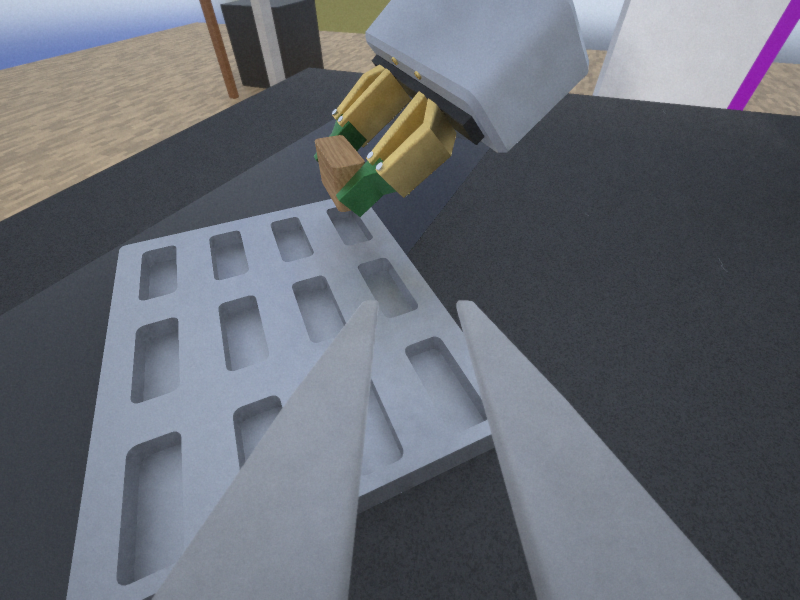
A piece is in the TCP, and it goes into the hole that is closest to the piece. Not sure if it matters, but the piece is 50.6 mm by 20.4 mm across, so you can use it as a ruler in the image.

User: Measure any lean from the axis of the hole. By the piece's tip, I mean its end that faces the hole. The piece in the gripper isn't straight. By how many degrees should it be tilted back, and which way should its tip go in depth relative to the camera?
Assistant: 2°, tip away from the camera
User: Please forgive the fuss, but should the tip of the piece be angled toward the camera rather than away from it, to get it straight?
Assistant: No
